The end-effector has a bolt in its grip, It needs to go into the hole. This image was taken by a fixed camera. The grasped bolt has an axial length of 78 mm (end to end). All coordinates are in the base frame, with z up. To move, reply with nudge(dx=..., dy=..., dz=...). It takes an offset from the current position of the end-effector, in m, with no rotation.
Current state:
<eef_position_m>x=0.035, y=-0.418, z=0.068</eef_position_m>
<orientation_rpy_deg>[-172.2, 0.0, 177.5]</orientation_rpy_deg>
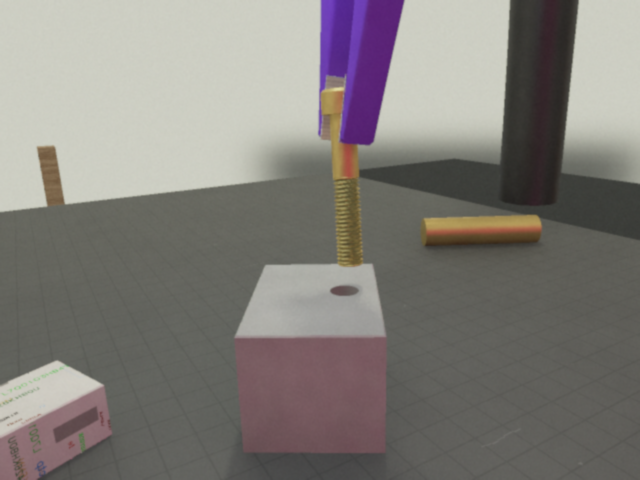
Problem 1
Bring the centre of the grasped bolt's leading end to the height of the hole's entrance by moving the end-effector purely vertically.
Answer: nudge(dx=0.000, dy=0.000, dz=-0.010)

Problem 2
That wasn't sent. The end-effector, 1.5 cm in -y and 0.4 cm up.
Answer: nudge(dx=0.000, dy=-0.015, dz=0.004)
